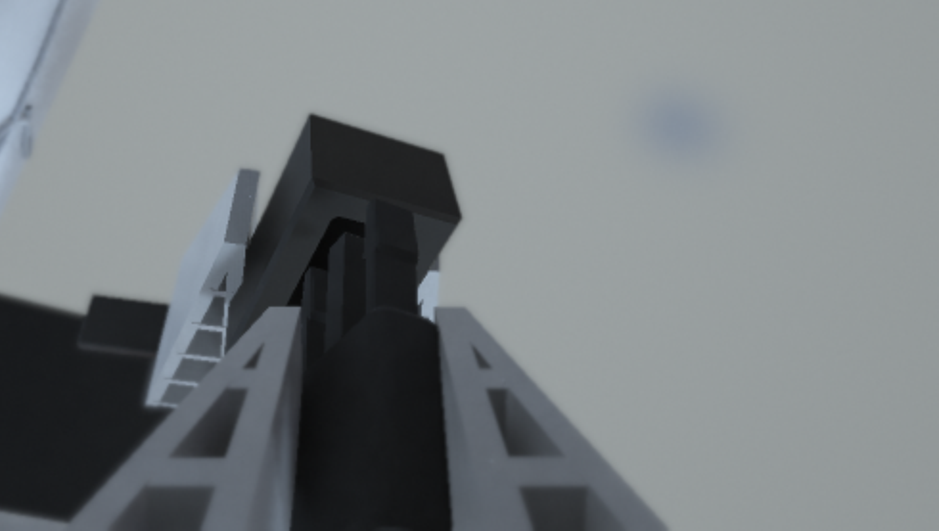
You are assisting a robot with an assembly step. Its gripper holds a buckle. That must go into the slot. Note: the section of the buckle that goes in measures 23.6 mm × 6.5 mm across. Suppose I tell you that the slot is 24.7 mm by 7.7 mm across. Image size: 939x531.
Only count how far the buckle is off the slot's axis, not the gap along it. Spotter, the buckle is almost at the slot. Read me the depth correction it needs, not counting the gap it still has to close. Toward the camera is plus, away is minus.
-15.7 mm
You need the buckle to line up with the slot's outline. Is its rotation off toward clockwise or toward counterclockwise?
It's off toward clockwise.
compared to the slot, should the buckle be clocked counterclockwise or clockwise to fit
counterclockwise
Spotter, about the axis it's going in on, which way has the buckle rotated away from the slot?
Clockwise
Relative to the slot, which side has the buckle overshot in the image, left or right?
Right
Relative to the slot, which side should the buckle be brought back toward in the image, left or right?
Left
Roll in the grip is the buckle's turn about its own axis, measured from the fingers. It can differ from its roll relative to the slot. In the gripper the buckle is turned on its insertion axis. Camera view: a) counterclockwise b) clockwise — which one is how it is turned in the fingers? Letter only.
b
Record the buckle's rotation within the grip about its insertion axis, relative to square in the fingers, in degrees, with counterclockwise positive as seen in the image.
-29.6°
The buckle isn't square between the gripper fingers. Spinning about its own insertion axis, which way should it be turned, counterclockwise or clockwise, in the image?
counterclockwise
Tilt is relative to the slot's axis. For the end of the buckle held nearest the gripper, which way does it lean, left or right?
left
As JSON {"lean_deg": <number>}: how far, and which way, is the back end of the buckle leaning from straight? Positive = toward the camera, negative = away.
{"lean_deg": -10.3}
